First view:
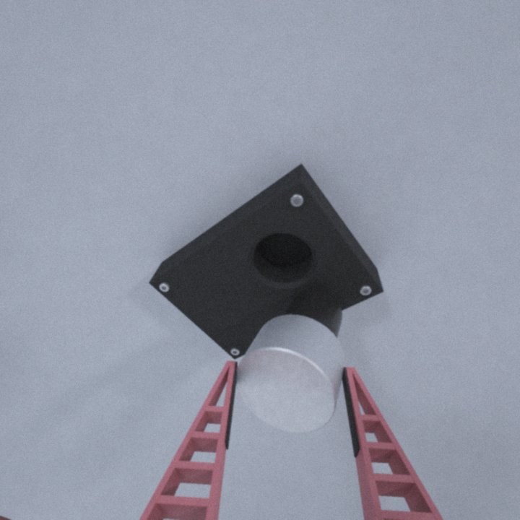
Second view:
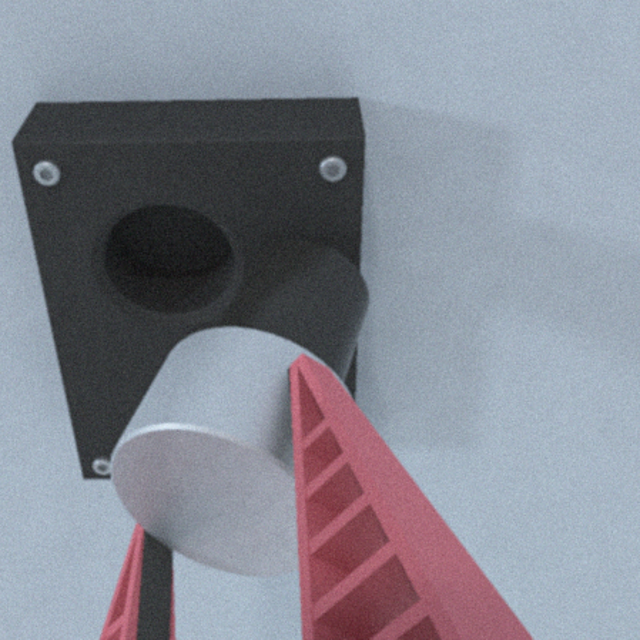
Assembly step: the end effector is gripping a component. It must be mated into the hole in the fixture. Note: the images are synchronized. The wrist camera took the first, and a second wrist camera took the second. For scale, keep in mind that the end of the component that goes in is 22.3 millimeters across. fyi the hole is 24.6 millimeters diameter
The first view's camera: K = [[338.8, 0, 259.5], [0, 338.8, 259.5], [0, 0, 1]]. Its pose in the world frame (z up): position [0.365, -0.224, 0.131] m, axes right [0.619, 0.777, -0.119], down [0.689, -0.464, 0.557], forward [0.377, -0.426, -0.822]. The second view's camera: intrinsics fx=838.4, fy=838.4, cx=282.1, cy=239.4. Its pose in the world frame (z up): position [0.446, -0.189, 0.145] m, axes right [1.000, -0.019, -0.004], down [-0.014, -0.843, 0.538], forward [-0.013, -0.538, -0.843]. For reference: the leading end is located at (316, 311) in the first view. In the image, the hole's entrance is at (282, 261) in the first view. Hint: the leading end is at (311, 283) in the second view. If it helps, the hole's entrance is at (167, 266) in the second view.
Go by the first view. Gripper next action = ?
Tilt the component's rear end 13° right and 11° away from the camera, pivoting on its leading end. Shift the component 14.8 mm left and 22.0 mm towards the camera. Then guide it straight in.
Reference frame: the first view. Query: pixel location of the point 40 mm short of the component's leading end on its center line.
(291, 372)
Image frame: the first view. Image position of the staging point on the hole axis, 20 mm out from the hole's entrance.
(278, 293)
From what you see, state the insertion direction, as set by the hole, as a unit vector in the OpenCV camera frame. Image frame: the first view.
[0.12, -0.56, 0.82]
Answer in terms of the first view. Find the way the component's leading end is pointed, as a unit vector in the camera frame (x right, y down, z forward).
[0.35, -0.36, 0.86]
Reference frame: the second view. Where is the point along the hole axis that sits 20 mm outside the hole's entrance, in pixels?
(153, 335)
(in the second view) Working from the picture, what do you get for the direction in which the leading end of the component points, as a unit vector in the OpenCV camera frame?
[0.29, -0.58, 0.76]
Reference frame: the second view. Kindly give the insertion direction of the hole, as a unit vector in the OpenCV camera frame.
[0.00, -0.54, 0.84]
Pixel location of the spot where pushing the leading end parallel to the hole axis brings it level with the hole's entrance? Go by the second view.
(310, 270)
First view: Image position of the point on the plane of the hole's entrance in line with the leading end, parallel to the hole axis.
(316, 304)
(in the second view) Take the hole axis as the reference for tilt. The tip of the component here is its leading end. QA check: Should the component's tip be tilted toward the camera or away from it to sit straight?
The tip should be tilted 6° away from the camera.
